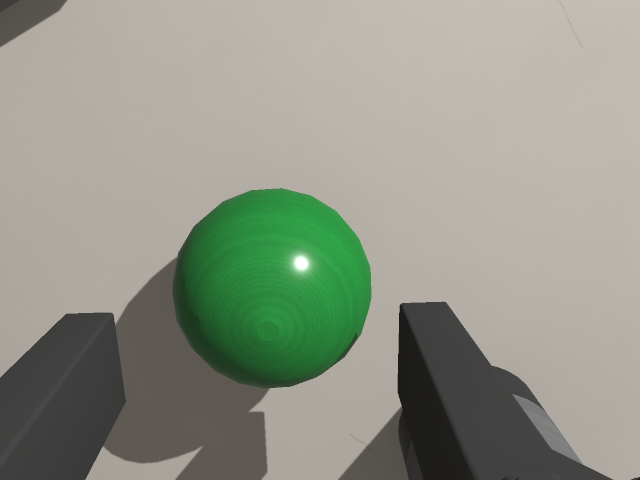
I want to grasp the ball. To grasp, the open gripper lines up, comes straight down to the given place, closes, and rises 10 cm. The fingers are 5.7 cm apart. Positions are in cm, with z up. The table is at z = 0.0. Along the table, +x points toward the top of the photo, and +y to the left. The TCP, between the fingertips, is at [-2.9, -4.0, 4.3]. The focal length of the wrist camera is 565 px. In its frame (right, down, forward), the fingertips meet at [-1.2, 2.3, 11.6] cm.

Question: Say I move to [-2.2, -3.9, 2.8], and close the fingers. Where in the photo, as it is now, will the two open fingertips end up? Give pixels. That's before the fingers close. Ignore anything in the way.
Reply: [131, 300] and [384, 292]

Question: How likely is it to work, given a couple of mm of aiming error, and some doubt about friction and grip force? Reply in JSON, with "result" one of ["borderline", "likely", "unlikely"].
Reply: {"result": "likely"}

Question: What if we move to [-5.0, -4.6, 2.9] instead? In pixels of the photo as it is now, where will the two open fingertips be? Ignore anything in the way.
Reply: [168, 407] and [407, 399]

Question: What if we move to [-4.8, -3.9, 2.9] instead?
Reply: [141, 403] and [381, 394]
